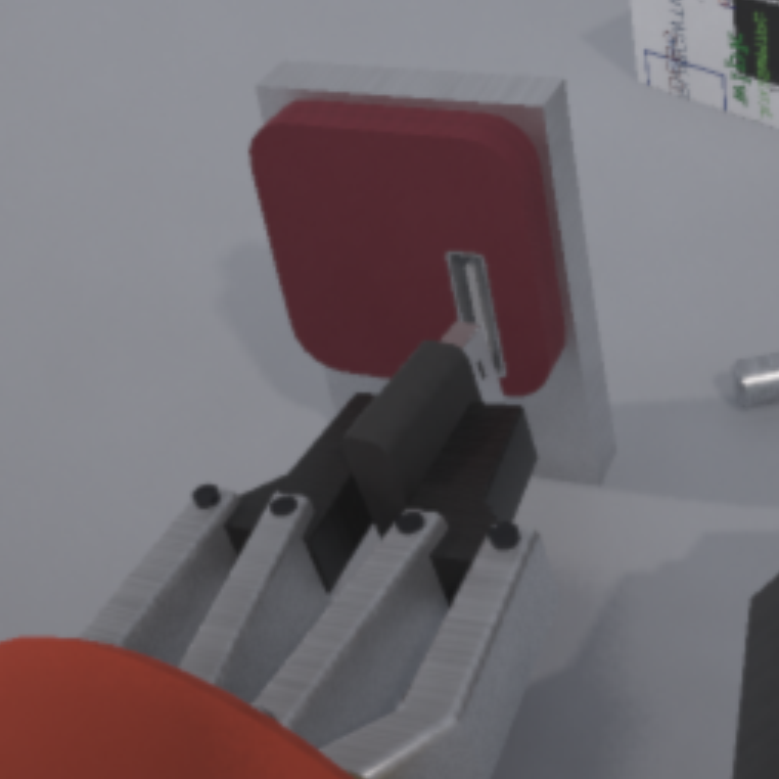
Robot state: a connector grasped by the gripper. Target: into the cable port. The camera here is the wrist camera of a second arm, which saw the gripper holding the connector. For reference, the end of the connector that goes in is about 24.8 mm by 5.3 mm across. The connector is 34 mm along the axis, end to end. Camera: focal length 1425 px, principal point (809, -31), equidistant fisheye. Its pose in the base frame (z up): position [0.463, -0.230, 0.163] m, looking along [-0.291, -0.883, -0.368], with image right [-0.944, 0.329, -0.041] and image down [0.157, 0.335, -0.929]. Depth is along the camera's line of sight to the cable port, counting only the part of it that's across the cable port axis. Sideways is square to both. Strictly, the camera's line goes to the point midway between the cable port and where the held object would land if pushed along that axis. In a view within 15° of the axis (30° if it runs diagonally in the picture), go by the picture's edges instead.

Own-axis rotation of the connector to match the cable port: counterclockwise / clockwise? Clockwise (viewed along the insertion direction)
clockwise

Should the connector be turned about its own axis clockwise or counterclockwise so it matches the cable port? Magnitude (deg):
5° clockwise

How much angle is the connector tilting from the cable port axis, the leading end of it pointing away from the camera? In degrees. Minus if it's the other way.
-7

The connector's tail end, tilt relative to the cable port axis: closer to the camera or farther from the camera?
farther

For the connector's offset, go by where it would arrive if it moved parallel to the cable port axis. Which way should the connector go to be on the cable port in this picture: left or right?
left

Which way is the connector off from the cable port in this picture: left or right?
right

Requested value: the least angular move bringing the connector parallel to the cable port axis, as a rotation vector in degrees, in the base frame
[2, -1, 8]

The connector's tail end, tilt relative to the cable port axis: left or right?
left

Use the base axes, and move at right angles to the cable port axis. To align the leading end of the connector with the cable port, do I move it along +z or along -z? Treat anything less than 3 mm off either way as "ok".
+z

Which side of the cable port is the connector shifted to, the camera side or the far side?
The far side, 4 mm.

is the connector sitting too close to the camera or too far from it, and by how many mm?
too far from the camera, 4 mm

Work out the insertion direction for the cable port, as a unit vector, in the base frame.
[-0.50, -0.87, 0.00]

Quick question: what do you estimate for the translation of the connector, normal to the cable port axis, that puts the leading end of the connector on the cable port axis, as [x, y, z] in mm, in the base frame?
[3.3, -1.9, 7.5]

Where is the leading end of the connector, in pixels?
(486, 378)

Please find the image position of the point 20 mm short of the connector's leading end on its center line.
(429, 451)

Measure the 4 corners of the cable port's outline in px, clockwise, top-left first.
(449, 254), (480, 257), (502, 374), (472, 370)

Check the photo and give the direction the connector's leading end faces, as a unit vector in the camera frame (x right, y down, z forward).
[0.31, -0.40, 0.86]

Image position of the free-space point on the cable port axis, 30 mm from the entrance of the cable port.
(407, 420)

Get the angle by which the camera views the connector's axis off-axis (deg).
52

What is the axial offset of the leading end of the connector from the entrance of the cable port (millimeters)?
8

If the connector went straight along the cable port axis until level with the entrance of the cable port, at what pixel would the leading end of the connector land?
(502, 352)
